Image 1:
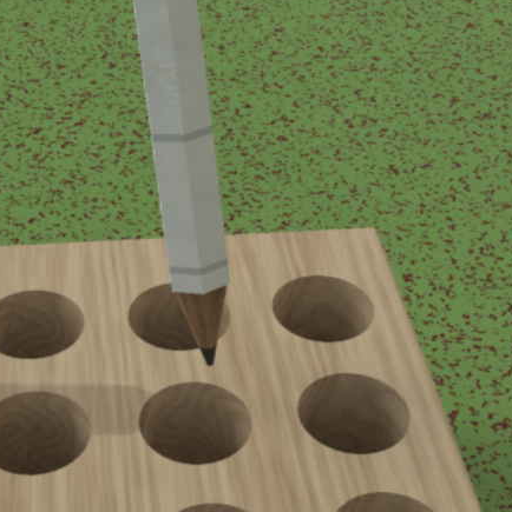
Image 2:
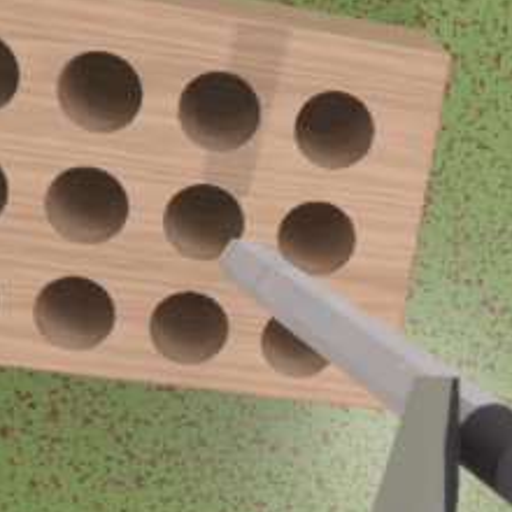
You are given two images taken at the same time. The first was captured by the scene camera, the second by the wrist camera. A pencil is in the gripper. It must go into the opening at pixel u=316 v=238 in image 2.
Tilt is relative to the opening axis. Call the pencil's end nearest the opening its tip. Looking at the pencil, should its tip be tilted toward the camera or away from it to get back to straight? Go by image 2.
toward
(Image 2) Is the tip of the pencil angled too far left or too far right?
Too far left
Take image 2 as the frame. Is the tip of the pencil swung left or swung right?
It's swung left.
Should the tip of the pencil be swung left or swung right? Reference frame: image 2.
It should be swung right.
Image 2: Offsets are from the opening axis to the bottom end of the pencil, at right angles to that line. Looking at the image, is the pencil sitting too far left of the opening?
Yes
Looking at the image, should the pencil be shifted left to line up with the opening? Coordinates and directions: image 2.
No
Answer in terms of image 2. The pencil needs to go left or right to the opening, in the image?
Right
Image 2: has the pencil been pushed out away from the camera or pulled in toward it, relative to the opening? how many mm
pulled in toward the camera, 1 mm
